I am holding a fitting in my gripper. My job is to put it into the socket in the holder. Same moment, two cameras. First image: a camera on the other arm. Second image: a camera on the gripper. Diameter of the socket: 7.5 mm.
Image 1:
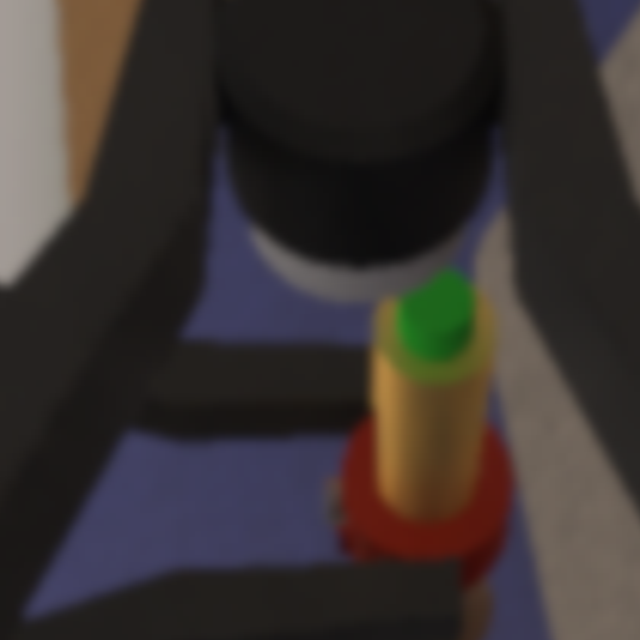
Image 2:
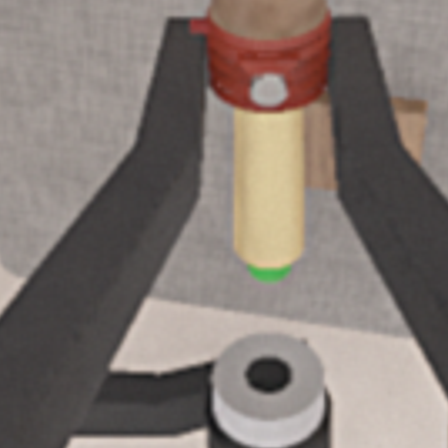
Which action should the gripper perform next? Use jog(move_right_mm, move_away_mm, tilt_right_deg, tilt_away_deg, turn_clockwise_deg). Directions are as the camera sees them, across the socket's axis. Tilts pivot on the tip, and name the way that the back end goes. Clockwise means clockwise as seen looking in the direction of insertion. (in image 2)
jog(-0.2, -6.5, 0, 0, 0)

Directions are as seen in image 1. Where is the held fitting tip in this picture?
(437, 298)

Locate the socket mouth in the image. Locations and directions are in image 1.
(359, 204)

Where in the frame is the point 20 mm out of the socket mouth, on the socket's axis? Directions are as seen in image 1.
(359, 325)

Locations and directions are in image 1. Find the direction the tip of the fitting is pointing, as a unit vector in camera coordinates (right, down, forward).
[0.00, -0.63, -0.77]

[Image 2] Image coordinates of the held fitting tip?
(269, 267)

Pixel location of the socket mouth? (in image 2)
(268, 374)

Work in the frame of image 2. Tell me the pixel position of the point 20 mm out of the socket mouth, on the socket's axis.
(268, 279)

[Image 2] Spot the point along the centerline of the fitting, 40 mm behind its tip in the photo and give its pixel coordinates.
(268, 49)

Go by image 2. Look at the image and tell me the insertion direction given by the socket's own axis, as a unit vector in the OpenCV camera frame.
[0.01, 0.86, 0.52]

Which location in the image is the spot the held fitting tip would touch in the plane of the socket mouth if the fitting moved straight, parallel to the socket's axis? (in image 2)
(269, 342)

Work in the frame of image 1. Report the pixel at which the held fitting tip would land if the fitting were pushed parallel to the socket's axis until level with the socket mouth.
(443, 199)
